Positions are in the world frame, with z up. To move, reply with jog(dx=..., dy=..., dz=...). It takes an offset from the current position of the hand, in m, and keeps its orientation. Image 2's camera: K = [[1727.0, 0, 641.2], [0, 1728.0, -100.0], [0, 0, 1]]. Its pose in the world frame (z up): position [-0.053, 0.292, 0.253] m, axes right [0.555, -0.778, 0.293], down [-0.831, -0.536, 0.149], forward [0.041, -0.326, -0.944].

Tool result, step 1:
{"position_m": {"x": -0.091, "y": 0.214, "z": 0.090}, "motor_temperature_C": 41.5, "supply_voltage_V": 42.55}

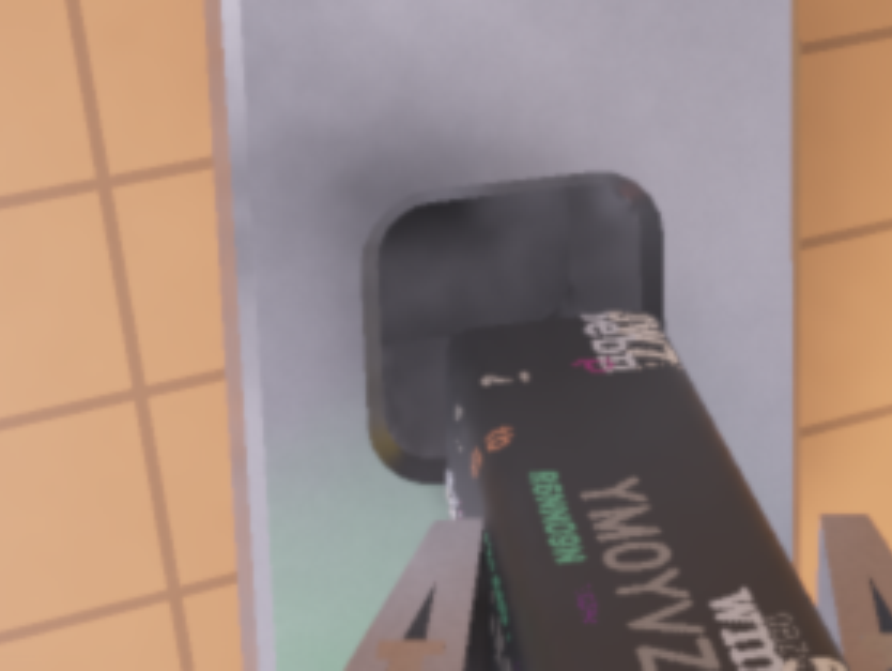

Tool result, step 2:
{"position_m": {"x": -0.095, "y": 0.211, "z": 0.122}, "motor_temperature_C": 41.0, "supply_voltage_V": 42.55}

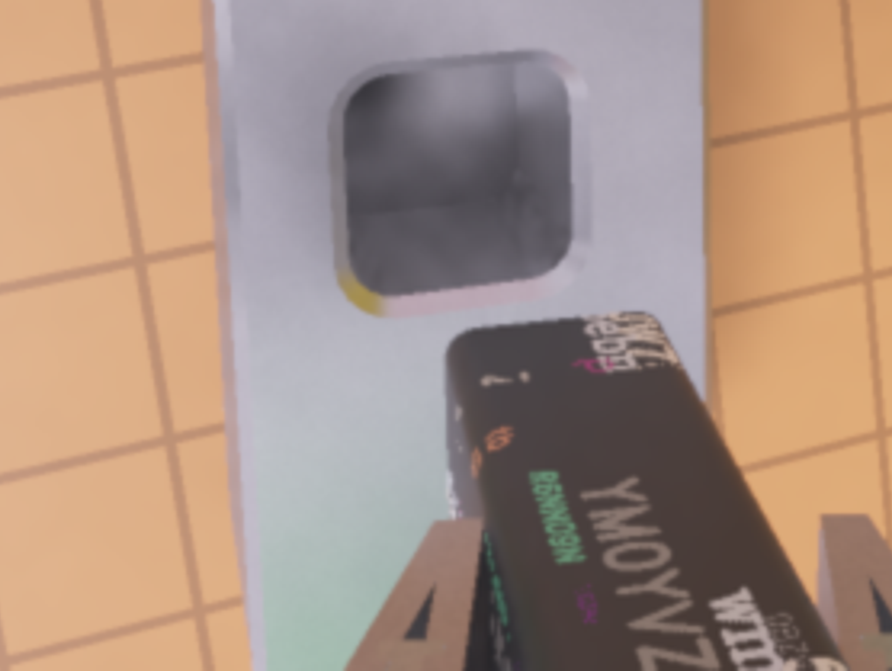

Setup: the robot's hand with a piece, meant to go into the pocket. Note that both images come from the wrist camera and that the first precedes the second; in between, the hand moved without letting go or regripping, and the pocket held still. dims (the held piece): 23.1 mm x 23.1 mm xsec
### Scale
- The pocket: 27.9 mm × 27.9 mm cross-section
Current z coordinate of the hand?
0.122 m
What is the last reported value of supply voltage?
42.55 V
